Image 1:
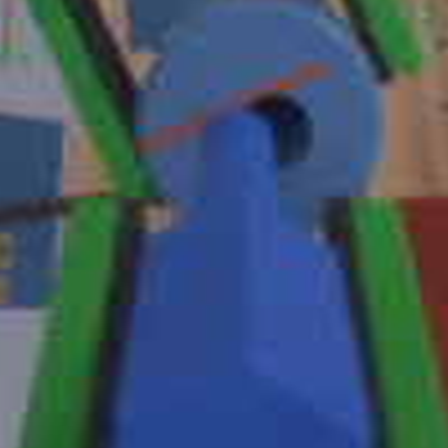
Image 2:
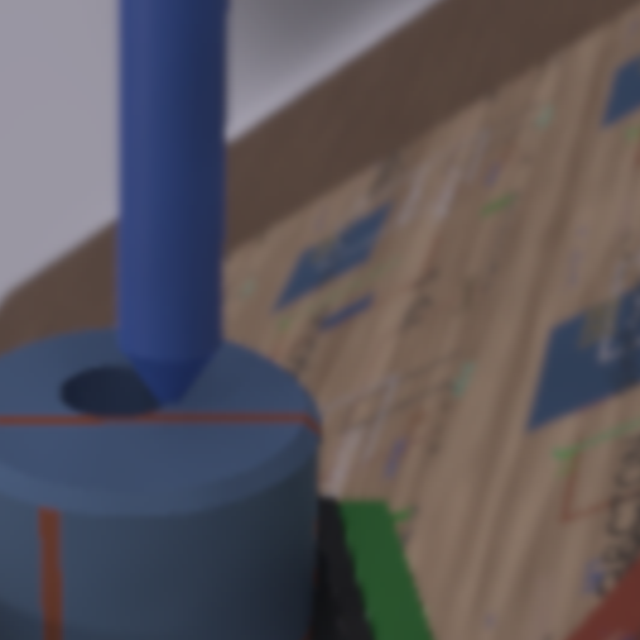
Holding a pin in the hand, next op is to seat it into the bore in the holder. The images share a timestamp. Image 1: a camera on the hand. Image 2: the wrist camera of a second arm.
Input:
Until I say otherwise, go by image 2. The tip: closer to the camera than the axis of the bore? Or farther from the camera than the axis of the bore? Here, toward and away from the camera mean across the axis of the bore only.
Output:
Closer
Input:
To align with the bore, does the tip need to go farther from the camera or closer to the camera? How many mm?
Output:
Farther, 2 mm
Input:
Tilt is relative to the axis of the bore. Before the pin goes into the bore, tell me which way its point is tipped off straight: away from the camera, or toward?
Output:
Toward
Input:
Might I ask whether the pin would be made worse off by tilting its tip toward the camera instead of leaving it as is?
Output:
Yes
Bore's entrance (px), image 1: (274, 131)
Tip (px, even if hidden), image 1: (235, 131)
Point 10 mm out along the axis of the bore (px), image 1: (274, 151)
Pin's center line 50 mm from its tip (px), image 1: (236, 328)
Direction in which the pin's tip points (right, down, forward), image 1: [-0.01, -0.11, 0.99]
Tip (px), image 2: (169, 400)
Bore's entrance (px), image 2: (116, 391)
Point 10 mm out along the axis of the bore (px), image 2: (115, 262)
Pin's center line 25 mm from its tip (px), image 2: (173, 48)
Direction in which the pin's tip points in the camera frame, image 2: [-0.01, 0.96, 0.28]
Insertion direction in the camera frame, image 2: [0.00, 0.93, 0.37]
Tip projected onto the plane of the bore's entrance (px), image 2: (169, 402)
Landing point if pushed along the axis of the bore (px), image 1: (235, 130)
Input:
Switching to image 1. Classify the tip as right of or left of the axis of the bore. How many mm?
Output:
Left, 4 mm
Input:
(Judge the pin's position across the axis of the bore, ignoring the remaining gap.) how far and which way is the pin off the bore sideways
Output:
4 mm left
